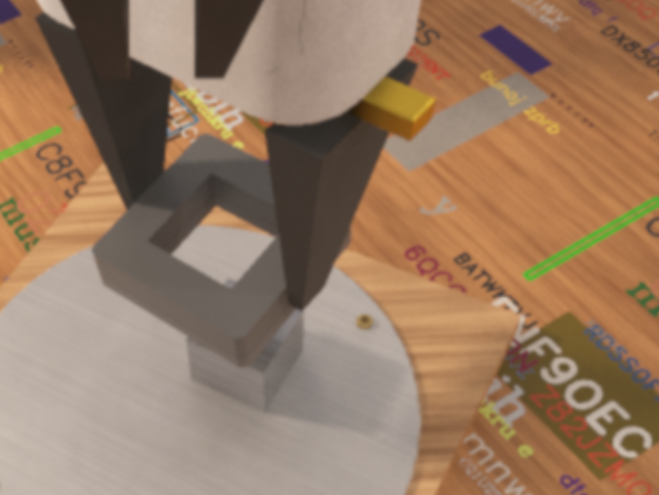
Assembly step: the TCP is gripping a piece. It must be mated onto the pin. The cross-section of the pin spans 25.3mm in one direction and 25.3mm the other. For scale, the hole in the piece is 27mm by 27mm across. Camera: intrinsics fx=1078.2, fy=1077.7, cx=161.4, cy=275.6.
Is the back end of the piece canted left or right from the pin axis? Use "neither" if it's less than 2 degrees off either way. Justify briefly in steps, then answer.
Leading end at [225, 260]
10 mm back along its center line: [222, 238]
If it were straight, that would be at [223, 236]
The difference has a component of 2.0 px left
At about 3.87 px/mm, that's 2.0 / 3.87 = 0.5 mm
Its back end leans asin(0.5 / 10) = 3° that way, so its leading end points right
Answer: Left

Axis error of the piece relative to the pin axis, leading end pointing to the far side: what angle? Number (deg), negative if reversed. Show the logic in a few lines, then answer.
If it were straight, the piece would be seen about 39° from end-on
It's seen about 36° from end-on
Its back end leans 39 - 36 = 3° to the near side, so its leading end points to the far side
Answer: 3

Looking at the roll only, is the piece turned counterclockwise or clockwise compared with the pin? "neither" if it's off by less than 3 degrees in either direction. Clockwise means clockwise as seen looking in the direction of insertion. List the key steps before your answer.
Across its leading end, its midline runs from [155, 221] to [301, 303]
Matched to the pin, that would run from [147, 230] to [308, 293]
So it's rolled about 8° clockwise
Answer: Clockwise

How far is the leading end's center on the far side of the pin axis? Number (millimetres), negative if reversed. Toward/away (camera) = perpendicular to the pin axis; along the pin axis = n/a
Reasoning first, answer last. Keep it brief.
Leading end at [225, 260], pin at [245, 324]
Gap along the axis ≈ 32.3 mm
Pushed straight on, it lands at [230, 330]
Its miss has a component of 5.4 px to the near side
Scale that way ≈ 2.82 px/mm
Offset = 5.4 / 2.82 = 1.9 mm
Answer: -1.9
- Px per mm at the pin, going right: 3.5
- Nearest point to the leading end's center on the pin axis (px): [241, 254]
